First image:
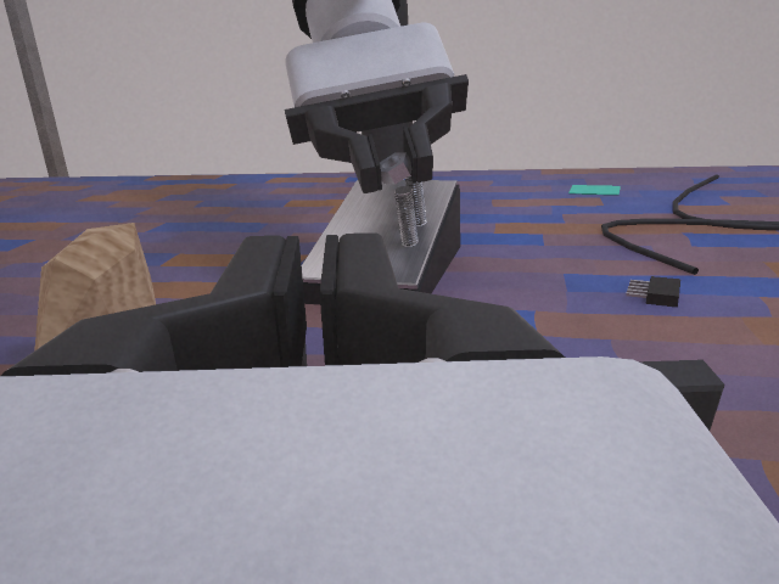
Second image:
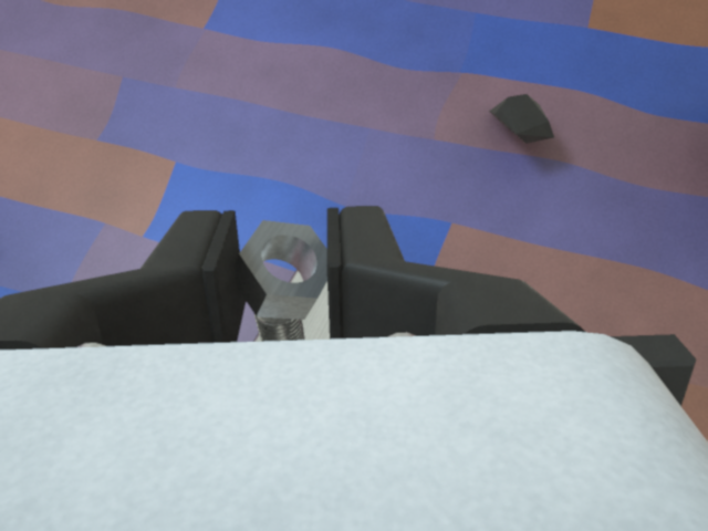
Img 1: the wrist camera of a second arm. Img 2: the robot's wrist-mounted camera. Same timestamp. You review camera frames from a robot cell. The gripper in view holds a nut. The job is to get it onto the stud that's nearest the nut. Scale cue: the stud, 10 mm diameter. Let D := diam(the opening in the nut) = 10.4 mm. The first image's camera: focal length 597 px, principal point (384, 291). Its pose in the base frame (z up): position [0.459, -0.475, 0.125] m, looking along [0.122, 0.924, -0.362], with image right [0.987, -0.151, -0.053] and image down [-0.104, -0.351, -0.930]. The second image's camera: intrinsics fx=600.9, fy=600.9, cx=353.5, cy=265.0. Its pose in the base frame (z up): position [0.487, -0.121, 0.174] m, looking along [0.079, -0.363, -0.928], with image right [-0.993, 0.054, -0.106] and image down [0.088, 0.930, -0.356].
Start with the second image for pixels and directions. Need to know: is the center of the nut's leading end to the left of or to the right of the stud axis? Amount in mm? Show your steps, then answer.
Leading end at (277, 282), stud at (276, 303)
Gap along the axis ≈ 8.8 mm
Pushed straight on, it lands at (282, 306)
Its miss has a component of 5.1 px to the right
Scale that way ≈ 4.92 px/mm
Offset = 5.1 / 4.92 = 1.0 mm
Final answer: right, 1.0 mm
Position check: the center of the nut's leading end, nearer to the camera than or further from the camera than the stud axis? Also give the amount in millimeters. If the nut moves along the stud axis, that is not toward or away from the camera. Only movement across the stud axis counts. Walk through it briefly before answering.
The second image: leading end at (277, 282), stud at (276, 303)
The first image: leading end at (398, 175), stud at (403, 189)
Let g be the gap along the axis, d the offset away from the second image's camera, and s the offset to the right in the second image
s ≈ 1.0 mm
In the second image it looks 4.0 mm out along the axis: 0.54 g + 0.84 d - 0.01 s = 4.0
In the first image it looks 8.1 mm out along the axis: 0.89 g - 0.43 d - 0.15 s = 8.1
Solving: g = 8.8 mm, d = -0.9 mm
Final answer: nearer, 0.9 mm
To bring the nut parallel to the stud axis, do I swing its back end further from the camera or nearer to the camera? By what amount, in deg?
further, 6 degrees
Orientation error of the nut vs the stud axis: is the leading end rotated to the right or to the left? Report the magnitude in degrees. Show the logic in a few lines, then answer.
Leading end at (277, 282)
10 mm back along its center line: (291, 253)
If it were straight, that would be at (272, 250)
The difference has a component of 18.6 px to the right
At about 5.59 px/mm, that's 18.6 / 5.59 = 3.3 mm
Its back end leans asin(3.3 / 10) = 19° that way, so its leading end points to the left
Final answer: left, 19 degrees
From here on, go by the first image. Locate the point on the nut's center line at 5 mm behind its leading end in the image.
(394, 167)
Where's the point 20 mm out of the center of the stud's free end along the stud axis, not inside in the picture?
(398, 155)
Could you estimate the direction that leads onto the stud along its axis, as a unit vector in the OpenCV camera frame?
[0.13, 0.79, 0.59]
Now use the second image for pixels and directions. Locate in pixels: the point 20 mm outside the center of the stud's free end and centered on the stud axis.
(265, 243)
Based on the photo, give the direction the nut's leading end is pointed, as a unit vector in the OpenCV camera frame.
[-0.35, 0.53, 0.77]
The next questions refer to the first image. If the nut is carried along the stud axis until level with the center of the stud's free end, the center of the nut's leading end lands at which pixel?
(400, 189)
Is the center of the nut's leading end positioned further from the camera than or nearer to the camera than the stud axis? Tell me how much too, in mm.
further, 0.5 mm
